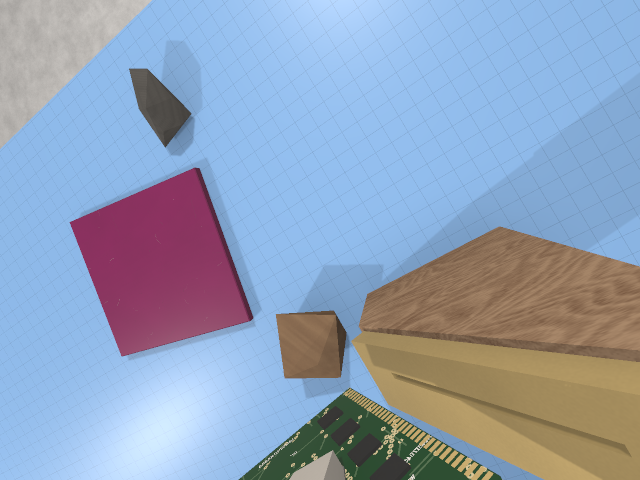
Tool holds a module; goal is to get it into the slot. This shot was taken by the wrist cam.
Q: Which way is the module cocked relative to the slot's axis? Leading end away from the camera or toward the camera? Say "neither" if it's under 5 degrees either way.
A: neither
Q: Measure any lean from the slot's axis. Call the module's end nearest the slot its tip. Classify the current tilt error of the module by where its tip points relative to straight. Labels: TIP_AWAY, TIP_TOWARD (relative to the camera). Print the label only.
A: TIP_TOWARD
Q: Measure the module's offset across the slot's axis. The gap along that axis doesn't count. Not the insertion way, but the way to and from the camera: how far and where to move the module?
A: 12 mm closer to the camera
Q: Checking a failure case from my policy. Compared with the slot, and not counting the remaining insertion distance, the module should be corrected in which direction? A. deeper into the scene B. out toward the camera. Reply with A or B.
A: B
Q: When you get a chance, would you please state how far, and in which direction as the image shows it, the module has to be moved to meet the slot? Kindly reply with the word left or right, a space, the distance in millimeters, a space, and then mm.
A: right 9 mm
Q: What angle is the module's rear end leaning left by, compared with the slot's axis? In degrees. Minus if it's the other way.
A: 1
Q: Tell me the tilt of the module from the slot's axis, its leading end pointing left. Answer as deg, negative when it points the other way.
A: -1
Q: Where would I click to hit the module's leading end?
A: [400, 418]
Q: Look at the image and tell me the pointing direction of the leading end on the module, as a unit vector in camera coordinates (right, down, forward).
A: [0.80, -0.47, 0.37]
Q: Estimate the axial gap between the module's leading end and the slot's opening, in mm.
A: 15 mm
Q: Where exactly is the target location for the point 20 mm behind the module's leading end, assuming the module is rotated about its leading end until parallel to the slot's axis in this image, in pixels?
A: [351, 467]
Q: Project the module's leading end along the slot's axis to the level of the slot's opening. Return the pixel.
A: [431, 387]
